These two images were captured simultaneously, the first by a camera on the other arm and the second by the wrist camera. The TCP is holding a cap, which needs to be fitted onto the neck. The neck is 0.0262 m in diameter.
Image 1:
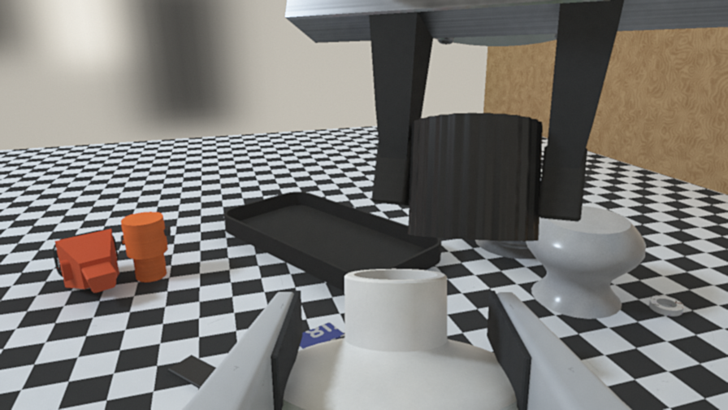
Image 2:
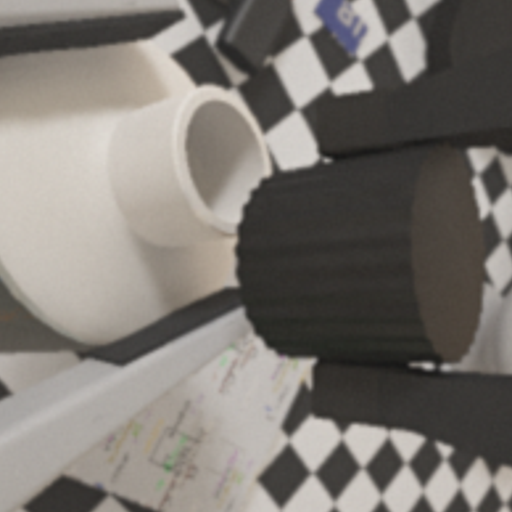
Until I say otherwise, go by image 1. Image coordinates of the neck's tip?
(395, 274)

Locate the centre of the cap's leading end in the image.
(471, 236)

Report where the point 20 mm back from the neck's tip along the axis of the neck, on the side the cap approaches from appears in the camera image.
(395, 196)

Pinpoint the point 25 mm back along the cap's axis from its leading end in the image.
(475, 137)

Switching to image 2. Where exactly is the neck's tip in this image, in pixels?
(228, 162)

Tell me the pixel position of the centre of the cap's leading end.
(293, 265)

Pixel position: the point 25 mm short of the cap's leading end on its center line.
(433, 255)

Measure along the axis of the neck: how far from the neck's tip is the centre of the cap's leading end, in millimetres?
9.8 mm

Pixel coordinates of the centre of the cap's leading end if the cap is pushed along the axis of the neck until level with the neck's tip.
(248, 270)

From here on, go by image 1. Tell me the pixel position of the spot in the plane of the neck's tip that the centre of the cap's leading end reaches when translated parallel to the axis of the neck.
(471, 275)

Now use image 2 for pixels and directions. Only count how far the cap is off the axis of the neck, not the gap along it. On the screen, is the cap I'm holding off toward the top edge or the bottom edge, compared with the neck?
bottom

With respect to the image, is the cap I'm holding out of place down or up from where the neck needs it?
down

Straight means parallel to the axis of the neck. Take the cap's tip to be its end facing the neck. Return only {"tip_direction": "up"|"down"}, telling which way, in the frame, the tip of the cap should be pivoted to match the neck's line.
{"tip_direction": "down"}

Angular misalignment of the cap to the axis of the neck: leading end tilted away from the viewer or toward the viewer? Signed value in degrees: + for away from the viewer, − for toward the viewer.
0
